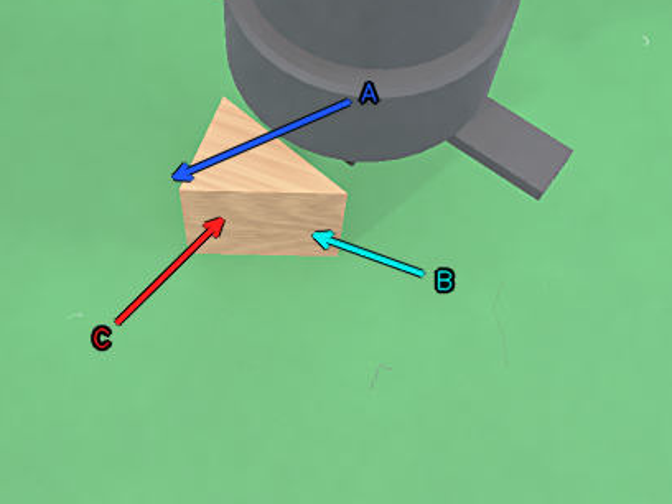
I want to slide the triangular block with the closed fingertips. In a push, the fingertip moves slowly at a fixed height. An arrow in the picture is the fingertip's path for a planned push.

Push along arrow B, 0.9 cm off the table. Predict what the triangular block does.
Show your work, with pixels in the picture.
The push goes from (421, 273) to (316, 235).
In the picture, it goes mostly left.
The center of mass is at (250, 194). Projected to the push's height, it's at (250, 212).
The push's line passes through the center of mass.
Pushing left, through the center of mass, slides it with almost no turn.
Answer: It slides along with almost no turn.
